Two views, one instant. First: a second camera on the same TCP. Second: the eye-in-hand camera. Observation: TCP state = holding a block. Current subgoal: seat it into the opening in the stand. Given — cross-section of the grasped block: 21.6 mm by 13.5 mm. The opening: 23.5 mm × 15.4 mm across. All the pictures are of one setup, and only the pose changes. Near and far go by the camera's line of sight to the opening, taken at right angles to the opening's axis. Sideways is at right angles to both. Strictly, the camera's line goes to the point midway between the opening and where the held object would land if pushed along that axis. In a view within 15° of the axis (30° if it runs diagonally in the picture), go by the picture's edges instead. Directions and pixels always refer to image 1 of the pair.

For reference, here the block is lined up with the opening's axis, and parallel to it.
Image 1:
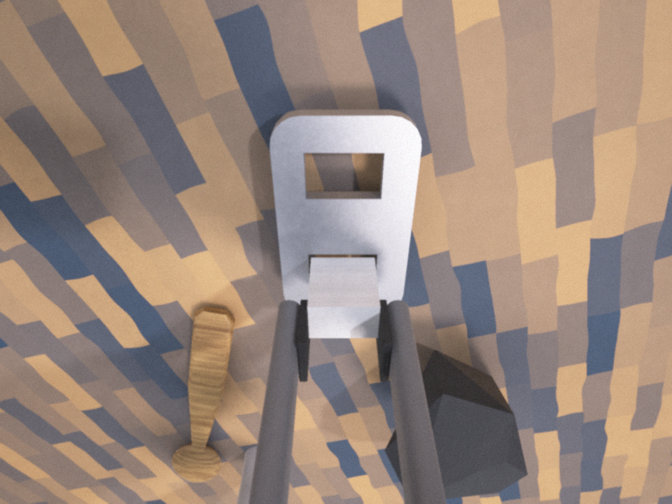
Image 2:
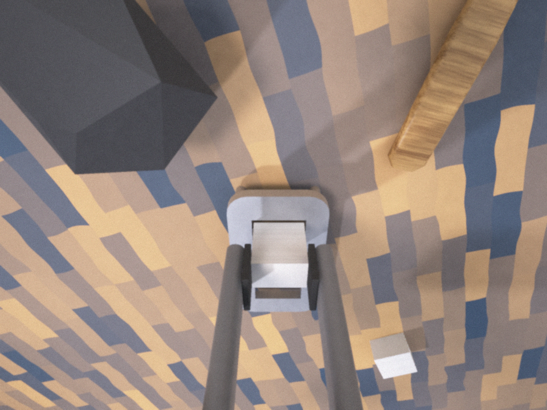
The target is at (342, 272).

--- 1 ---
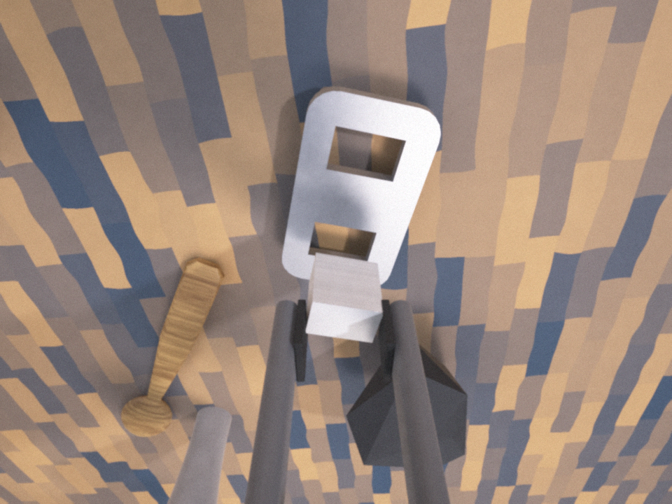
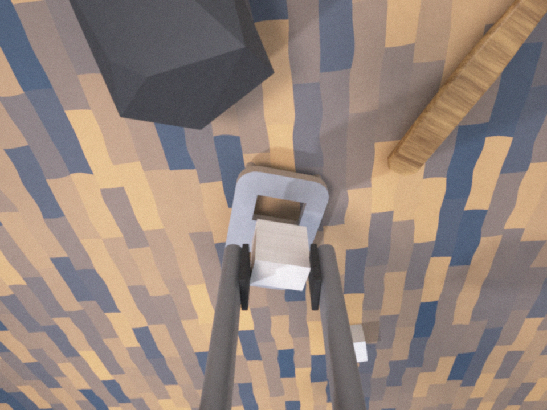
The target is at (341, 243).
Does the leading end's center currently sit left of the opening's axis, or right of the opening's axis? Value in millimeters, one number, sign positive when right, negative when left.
0.2
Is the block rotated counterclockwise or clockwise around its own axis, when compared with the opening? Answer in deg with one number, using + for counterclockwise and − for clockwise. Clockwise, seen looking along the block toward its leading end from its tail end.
0.0
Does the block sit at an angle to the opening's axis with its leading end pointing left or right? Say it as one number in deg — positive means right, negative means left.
0.2
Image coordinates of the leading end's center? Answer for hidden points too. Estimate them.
(342, 272)
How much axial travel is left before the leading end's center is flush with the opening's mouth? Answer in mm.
16.9 mm

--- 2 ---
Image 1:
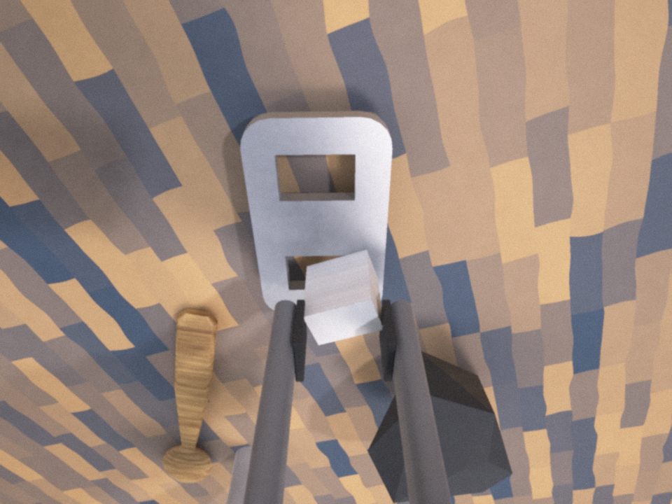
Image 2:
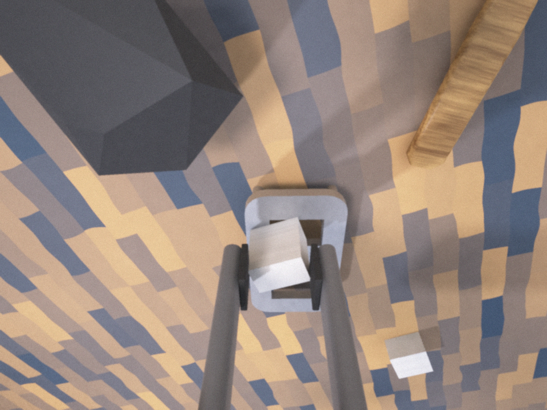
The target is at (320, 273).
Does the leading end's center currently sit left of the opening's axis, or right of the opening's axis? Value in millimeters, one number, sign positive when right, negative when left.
7.8
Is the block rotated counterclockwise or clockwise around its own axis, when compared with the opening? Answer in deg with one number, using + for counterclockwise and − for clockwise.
18.8
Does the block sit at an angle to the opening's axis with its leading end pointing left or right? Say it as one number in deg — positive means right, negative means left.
0.0
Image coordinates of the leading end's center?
(342, 272)
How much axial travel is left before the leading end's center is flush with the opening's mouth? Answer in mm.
0.2 mm

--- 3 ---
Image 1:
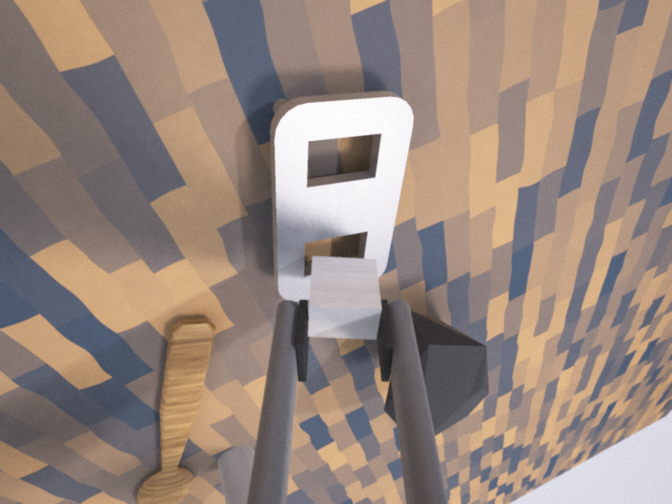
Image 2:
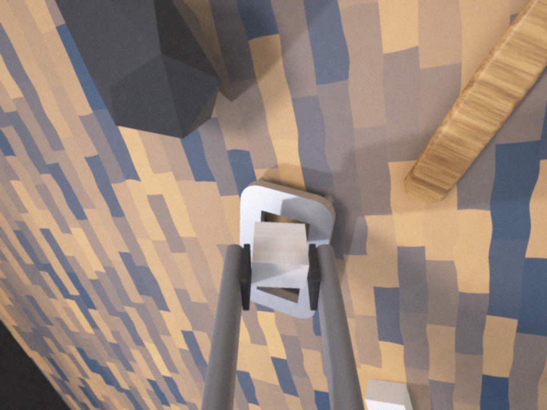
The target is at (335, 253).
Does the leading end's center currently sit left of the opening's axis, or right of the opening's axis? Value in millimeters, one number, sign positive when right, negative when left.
-1.3
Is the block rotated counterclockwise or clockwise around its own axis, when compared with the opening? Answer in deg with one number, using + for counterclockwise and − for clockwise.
-0.3
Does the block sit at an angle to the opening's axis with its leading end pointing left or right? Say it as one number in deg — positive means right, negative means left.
18.1
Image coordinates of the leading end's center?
(342, 272)
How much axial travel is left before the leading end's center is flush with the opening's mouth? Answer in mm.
7.2 mm

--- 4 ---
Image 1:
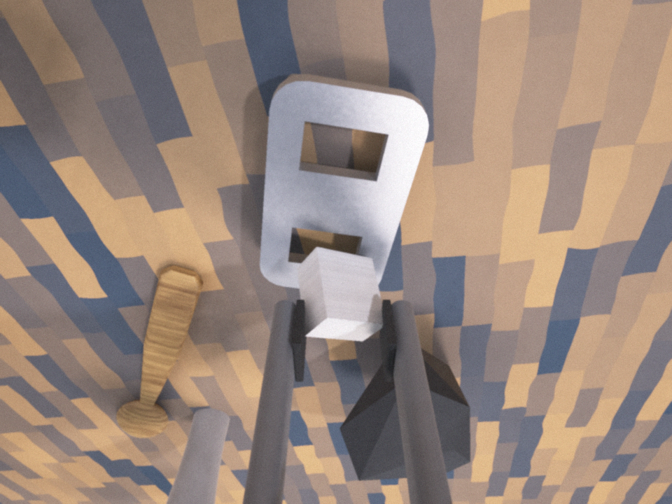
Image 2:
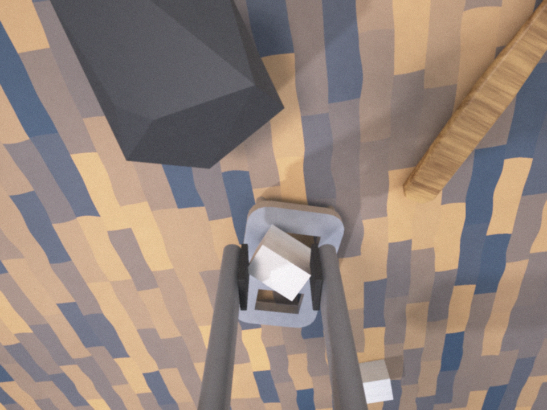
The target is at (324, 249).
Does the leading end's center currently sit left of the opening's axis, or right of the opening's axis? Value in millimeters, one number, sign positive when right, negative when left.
3.7
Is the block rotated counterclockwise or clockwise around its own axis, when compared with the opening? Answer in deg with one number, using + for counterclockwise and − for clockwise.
-21.2
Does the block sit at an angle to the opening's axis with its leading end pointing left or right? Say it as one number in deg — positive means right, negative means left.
-9.7
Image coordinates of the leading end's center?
(334, 263)
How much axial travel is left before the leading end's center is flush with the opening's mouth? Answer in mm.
4.3 mm

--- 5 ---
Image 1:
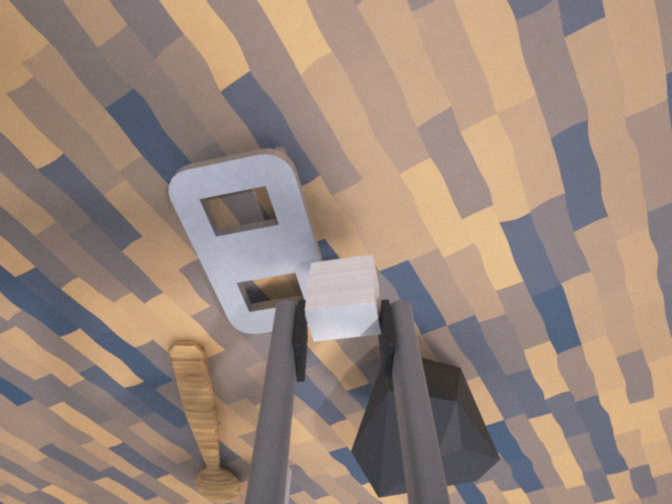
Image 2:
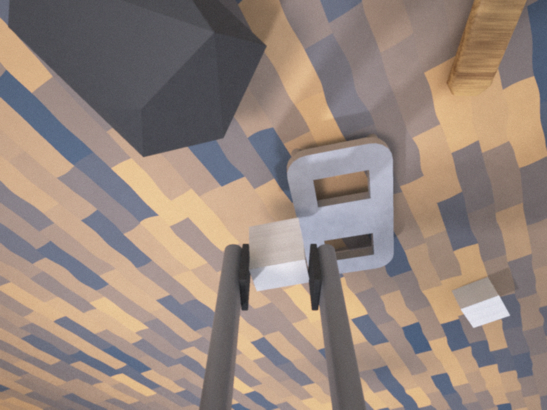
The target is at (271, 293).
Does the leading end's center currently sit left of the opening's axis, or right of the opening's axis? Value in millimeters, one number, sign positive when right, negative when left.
26.4
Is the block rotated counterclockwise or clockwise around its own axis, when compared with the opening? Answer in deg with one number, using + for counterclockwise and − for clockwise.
-0.8
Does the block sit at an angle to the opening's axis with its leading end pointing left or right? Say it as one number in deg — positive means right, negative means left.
2.2
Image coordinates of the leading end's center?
(345, 273)
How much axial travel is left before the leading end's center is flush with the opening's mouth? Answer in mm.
9.5 mm
